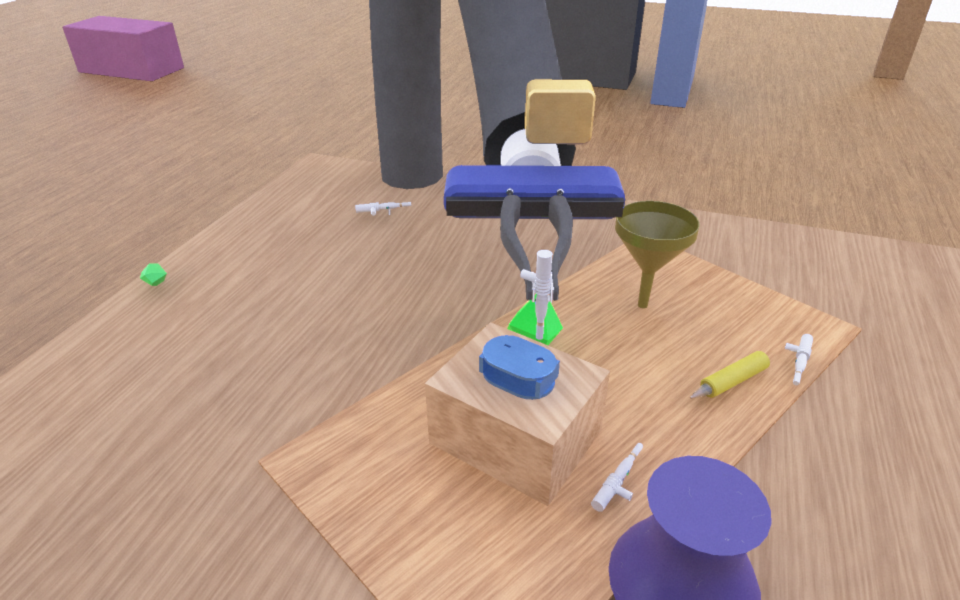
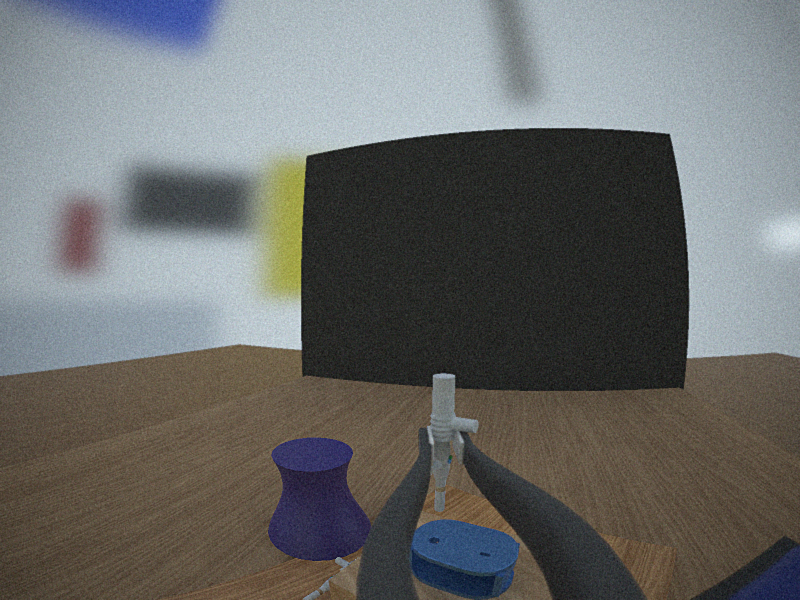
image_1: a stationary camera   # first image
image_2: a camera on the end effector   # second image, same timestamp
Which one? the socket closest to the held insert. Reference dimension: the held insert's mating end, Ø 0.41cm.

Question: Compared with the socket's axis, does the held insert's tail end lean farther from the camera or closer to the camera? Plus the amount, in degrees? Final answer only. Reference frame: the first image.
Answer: 0°
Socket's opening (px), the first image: (540, 359)
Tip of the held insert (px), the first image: (539, 337)
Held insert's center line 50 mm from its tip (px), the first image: (544, 266)
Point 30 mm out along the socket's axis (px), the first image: (543, 320)
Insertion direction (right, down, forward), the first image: [0.00, 0.81, 0.58]
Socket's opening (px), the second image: (434, 539)
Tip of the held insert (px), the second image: (439, 509)
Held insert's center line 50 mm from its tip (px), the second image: (443, 396)
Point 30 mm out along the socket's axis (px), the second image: (437, 483)
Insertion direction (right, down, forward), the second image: [0.00, 1.00, 0.00]
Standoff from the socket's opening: 17.2 mm
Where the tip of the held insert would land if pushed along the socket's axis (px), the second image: (437, 539)
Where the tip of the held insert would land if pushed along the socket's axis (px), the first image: (538, 359)

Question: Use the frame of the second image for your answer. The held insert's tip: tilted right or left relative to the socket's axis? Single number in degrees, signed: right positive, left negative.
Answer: 0
